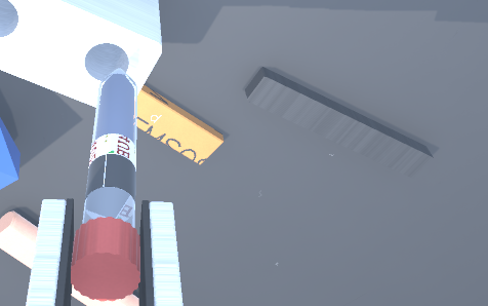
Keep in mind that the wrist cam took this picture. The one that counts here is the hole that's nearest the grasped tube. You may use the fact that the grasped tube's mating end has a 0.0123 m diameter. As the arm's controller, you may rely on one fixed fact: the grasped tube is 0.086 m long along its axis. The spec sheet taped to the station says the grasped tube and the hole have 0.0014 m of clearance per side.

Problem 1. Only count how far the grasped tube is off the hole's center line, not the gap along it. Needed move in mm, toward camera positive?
-1 mm
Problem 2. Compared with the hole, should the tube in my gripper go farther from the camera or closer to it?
It should go farther from the camera.
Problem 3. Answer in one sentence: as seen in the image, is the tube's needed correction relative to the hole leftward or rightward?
Its needed correction is leftward.
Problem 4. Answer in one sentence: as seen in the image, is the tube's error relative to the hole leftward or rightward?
Its error is rightward.
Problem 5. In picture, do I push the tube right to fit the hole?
No
